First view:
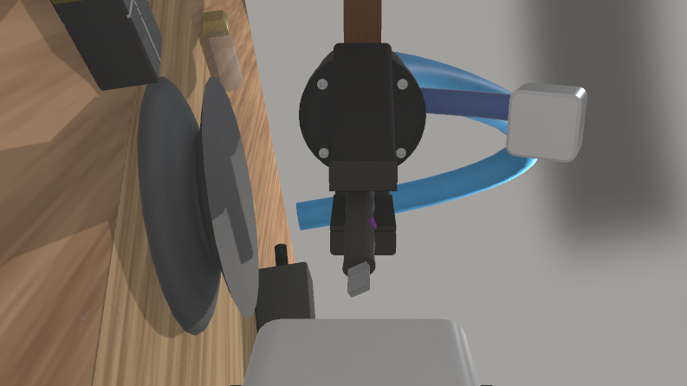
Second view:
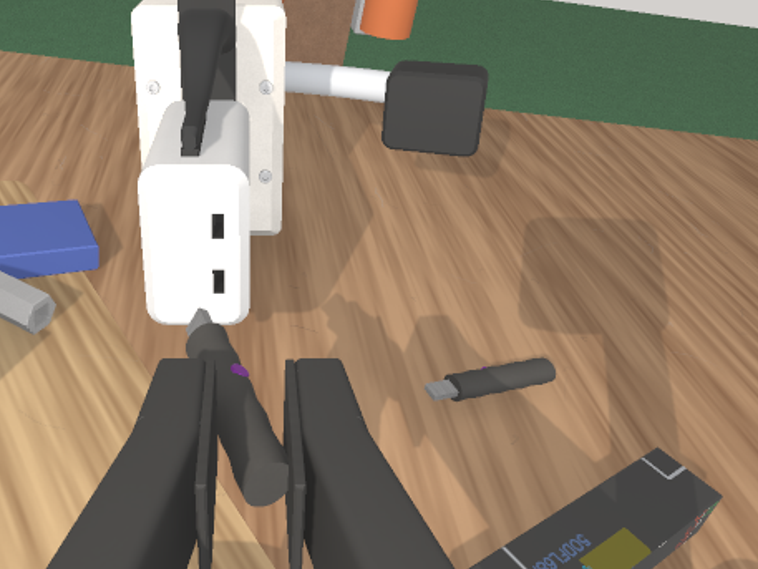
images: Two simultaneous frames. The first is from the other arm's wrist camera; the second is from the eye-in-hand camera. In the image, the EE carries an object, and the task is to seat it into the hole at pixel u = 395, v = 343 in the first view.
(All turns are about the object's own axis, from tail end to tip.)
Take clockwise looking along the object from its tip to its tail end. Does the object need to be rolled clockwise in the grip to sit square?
Yes

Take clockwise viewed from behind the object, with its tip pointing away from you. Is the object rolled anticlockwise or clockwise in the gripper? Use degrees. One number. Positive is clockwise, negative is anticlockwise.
31

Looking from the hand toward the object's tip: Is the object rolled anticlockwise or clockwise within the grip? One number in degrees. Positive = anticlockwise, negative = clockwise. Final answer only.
-31

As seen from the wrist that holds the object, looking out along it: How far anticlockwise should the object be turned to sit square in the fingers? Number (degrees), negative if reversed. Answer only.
31
